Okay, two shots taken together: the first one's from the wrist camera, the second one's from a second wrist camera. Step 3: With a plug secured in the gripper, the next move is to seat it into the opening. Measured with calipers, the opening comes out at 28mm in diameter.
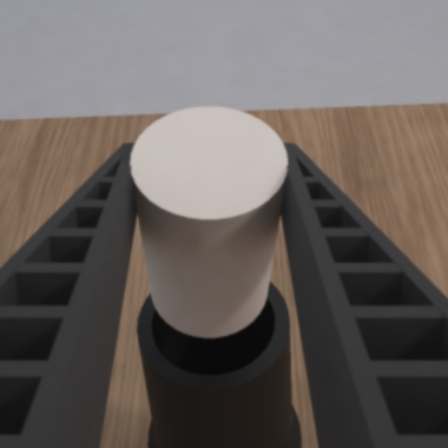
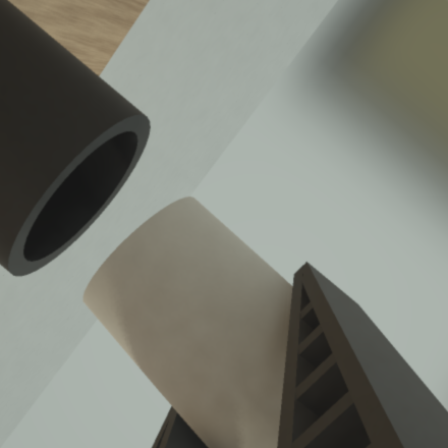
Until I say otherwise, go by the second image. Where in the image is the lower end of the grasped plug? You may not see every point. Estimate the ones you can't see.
[141, 251]
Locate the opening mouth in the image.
[82, 197]
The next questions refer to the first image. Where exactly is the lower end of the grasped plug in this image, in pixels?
[209, 284]
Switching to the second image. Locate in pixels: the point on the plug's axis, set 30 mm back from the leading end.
[267, 381]
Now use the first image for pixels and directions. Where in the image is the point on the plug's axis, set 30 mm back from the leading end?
[209, 187]
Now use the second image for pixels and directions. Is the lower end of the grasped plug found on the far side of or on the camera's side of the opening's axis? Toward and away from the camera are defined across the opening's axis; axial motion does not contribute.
camera's side
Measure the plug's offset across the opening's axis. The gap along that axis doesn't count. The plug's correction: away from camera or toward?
Away from the camera.
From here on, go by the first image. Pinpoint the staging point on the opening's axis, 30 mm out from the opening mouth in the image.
[203, 221]
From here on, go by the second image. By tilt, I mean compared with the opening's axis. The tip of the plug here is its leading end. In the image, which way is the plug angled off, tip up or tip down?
Tip up
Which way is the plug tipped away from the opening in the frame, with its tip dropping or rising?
rising
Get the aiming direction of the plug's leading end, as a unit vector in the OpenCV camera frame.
[-0.70, -0.71, 0.07]
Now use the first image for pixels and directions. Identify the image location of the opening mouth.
[213, 320]
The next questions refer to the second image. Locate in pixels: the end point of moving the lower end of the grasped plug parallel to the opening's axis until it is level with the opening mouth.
[78, 198]
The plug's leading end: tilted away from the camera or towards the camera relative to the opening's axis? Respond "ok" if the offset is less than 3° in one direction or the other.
away
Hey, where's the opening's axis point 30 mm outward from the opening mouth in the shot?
[220, 312]
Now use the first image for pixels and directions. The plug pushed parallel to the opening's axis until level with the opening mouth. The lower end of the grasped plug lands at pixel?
[213, 327]
